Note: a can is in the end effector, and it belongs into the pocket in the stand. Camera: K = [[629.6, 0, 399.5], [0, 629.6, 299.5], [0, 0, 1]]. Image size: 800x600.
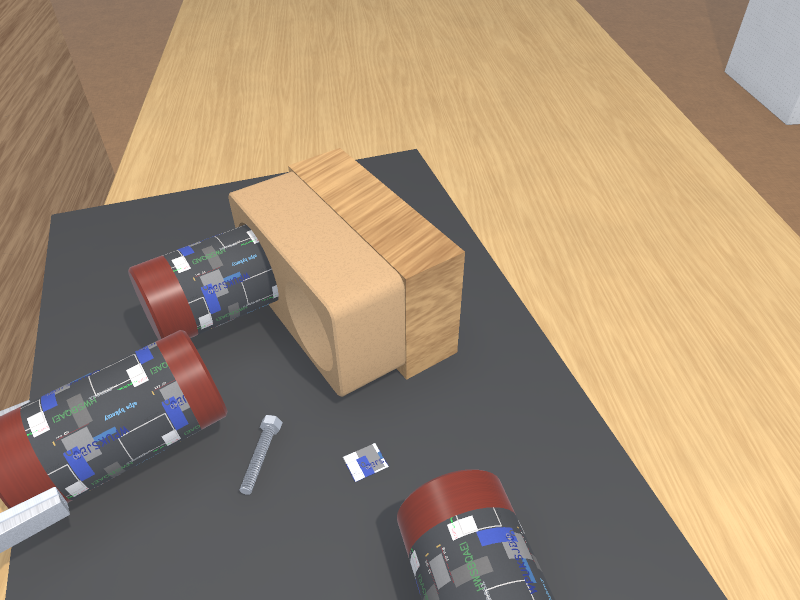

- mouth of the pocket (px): (308, 326)
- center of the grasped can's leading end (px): (205, 371)
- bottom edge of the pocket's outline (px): (328, 371)
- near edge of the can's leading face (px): (208, 370)
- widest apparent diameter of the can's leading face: 91 px
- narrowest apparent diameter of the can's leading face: 5 px
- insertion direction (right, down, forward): [0.83, -0.39, 0.40]
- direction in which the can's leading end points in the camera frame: [0.83, -0.44, 0.36]
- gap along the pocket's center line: 7.40 cm
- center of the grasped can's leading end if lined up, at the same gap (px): (207, 373)
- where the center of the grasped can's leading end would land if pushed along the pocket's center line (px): (306, 325)
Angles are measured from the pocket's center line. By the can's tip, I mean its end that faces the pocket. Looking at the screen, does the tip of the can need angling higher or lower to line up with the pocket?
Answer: Lower
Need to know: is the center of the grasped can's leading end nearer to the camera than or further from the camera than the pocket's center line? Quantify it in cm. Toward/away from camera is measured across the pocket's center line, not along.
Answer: Can't tell exactly from this view: somewhere between 0.30 cm nearer and 0.80 cm further. A closer look or another angle would help.
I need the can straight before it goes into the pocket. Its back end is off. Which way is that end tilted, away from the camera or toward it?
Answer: Away from the camera.
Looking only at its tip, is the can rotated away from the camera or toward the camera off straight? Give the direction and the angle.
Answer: Toward the camera, 3°
